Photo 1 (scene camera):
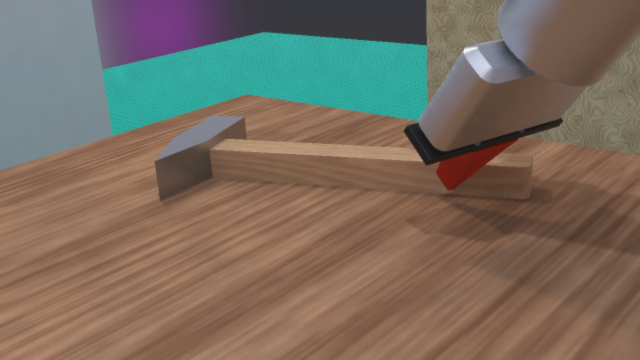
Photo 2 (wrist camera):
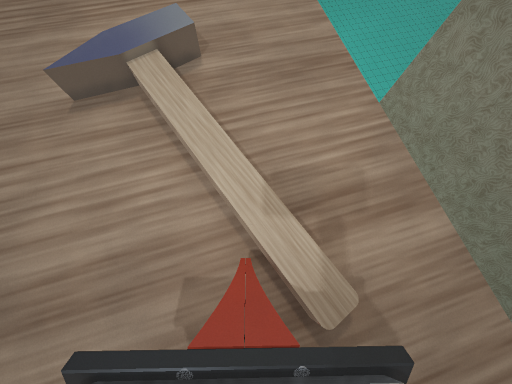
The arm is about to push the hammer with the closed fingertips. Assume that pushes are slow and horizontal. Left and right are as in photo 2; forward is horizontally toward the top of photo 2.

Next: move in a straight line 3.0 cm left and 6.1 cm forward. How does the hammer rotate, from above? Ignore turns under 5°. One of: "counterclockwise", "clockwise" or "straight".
straight

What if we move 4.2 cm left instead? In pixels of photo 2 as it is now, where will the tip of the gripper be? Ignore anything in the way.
[168, 267]
